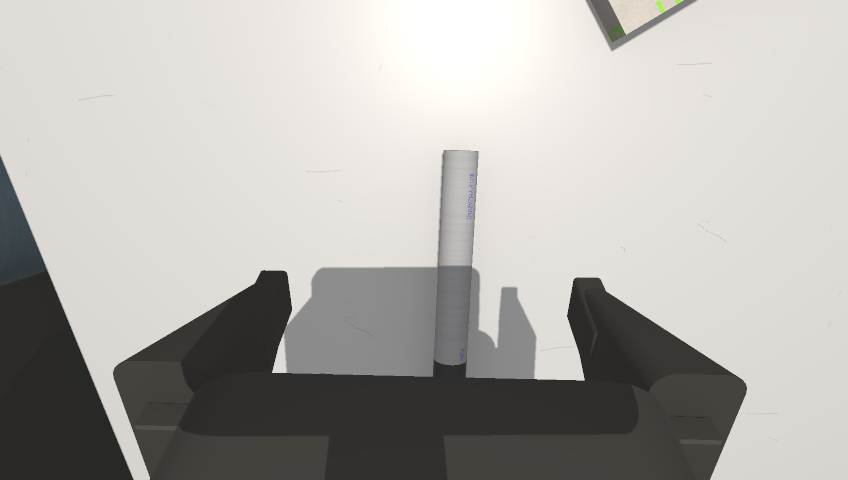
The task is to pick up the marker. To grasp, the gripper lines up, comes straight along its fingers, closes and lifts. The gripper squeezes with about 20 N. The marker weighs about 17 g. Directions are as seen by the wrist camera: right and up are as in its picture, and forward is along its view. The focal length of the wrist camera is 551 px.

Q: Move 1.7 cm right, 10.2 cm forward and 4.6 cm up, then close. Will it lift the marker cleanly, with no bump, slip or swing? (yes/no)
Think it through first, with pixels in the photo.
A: Open fingertips: (380, 170) and (547, 173)
Their height above the table: 0.8 cm
Way in: clear.
The fingers overlap it by 1.0 cm from their tips.
Width at the pads: 1.5 cm
Once gripped, the pads press on it about 5° from head-on.
Weight: about 17 g
Center of mass: (453, 299)
The pads can hold that.
Answer: yes
